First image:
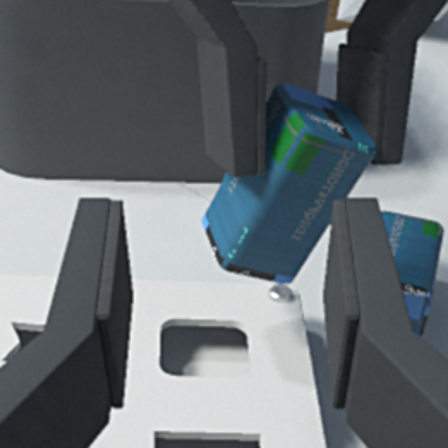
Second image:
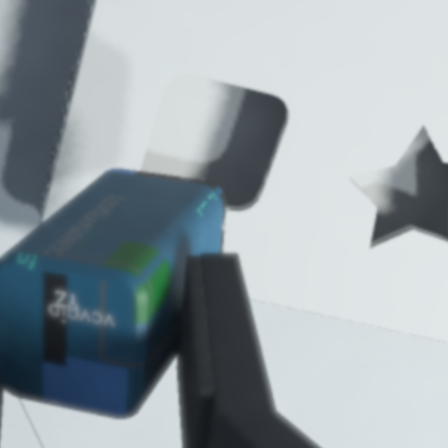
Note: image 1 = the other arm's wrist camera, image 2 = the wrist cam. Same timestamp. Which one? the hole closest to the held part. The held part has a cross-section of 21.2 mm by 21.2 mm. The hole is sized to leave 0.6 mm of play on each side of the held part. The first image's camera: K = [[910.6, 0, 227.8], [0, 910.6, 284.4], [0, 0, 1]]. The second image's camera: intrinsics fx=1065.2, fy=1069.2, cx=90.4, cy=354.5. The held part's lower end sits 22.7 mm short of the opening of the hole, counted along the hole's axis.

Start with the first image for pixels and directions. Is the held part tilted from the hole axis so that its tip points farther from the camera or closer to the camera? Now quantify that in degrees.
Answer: closer, 2°

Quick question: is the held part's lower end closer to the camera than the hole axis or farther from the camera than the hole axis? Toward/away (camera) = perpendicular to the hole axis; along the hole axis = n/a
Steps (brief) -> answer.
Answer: The first image: tip at [245, 252], hole at [205, 347]
The second image: tip at [160, 236], hole at [213, 145]
Let g be the gap along the axis, d the offset away from the first image's camera, and s the offset to the right in the first image
s ≈ 7.8 mm
In the first image it looks 23.2 mm out along the axis: 0.77 g + 0.63 d - 0.01 s = 23.2
In the second image it looks -11.6 mm across the axis (right is positive): -0.58 d - 0.81 s = -11.6
Solving: g = 22.8 mm, d = 9.1 mm
So: farther

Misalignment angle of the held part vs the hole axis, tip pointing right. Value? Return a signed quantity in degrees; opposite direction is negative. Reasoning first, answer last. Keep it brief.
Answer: Tip at [245, 252]
30 mm back along its center line: [306, 151]
If it were straight, that would be at [256, 139]
The difference has a component of 50.6 px right
At about 4.51 px/mm, that's 50.6 / 4.51 = 11.2 mm
Its tail end leans asin(11.2 / 30) = 22° that way, so its tip points left
So: -22

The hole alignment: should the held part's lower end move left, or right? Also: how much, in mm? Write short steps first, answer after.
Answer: Tip at [245, 252], hole at [205, 347]
Gap along the axis ≈ 22.7 mm
Pushed straight in, it lands at [237, 327]
Its miss has a component of 31.0 px right
Scale that way ≈ 4.0 px/mm
Offset = 31.0 / 4.0 = 7.8 mm
So: left, 7.8 mm

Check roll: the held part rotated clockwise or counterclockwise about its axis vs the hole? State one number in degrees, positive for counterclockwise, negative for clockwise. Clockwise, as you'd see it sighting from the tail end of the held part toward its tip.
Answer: 14

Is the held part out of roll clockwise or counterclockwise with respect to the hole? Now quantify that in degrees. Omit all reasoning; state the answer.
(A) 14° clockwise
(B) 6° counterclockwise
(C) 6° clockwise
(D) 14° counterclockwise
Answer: D
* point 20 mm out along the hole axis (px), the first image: [209, 280]
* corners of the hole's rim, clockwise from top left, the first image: [160, 317], [247, 320], [253, 378], [158, 375]
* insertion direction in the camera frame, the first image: [-0.07, 0.81, 0.58]
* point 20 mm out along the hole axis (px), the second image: [225, 194]
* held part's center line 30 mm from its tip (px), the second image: [92, 310]
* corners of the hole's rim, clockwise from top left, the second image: [169, 68], [296, 100], [253, 216], [134, 188]
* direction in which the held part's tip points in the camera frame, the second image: [0.36, -0.43, 0.83]
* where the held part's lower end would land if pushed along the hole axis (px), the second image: [153, 178]
